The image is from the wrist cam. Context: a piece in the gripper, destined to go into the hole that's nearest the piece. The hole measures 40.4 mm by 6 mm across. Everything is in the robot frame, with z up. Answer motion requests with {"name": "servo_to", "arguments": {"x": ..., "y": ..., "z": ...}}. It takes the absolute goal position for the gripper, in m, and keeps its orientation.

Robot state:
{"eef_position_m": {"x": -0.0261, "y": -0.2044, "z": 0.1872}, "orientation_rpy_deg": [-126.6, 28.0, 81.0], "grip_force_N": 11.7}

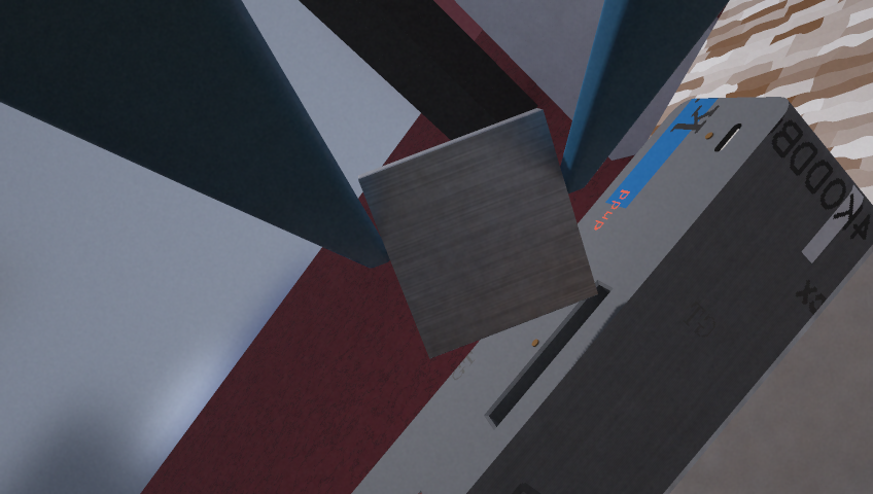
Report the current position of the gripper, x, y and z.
{"x": -0.0261, "y": -0.2044, "z": 0.1872}
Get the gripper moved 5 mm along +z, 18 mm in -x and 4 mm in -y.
{"name": "servo_to", "arguments": {"x": -0.0441, "y": -0.2084, "z": 0.1922}}
